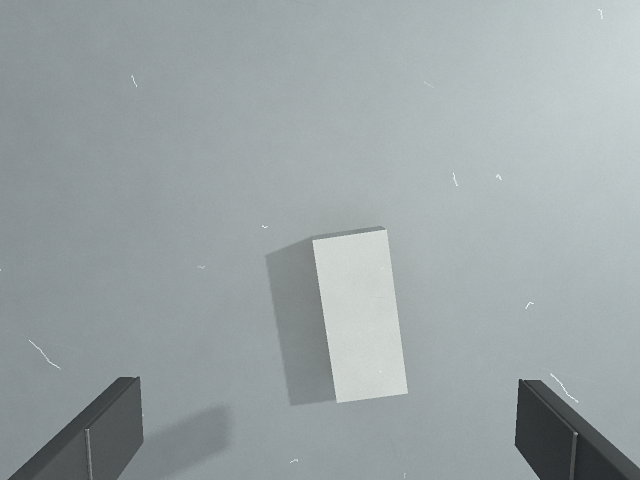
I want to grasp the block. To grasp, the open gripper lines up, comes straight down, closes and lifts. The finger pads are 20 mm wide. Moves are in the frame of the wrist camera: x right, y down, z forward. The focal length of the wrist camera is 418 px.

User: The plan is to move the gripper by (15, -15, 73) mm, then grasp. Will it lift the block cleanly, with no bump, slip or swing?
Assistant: Yes
